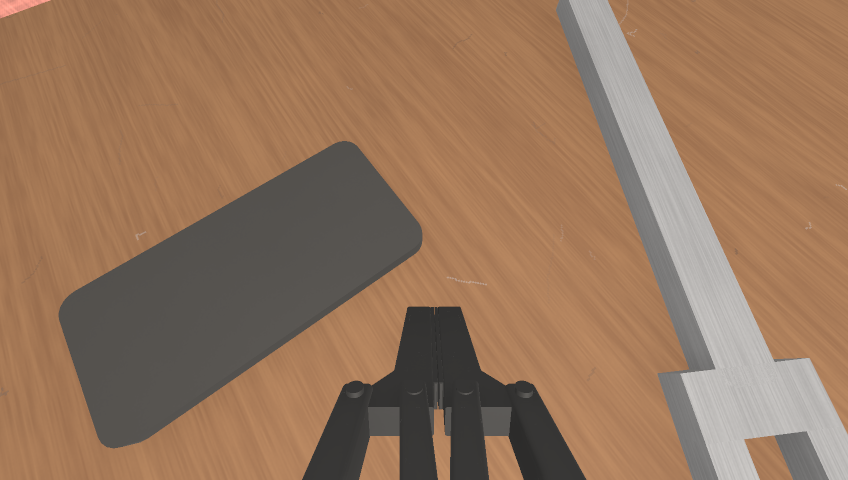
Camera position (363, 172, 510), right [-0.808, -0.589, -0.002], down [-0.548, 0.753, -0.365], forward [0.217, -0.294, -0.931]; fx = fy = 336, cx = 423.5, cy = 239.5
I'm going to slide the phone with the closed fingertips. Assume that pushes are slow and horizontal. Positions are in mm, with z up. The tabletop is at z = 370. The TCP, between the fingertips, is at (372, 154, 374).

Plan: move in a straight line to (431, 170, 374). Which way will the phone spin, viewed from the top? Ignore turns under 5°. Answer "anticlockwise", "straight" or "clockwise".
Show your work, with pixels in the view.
The push goes from (434, 316) to (296, 264).
In the view, it goes mostly left.
The center of mass is at (253, 271).
The push's line passes above the center of mass.
Pushing left, above the center of mass, turns it counterclockwise.
Answer: anticlockwise
